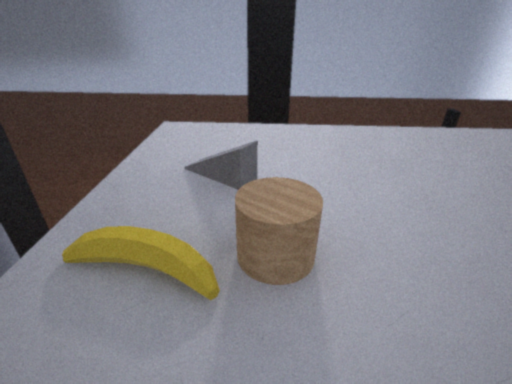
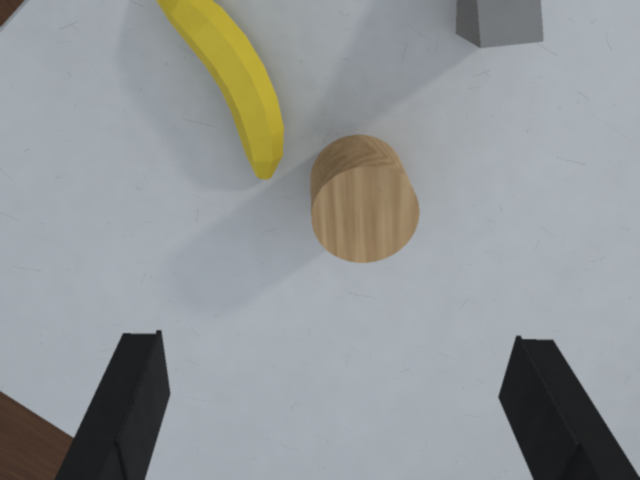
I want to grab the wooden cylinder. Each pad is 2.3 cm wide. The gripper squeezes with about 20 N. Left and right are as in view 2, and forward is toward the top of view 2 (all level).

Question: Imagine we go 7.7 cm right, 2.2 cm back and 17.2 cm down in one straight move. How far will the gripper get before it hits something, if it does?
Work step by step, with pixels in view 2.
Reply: Path of the gripper's tip: (338, 364) to (452, 185)
Height above the table: 20.1 cm to 2.9 cm
After 16.4 cm, a finger hits the wooden cylinder at (356, 213).
Answer: About 16.4 cm
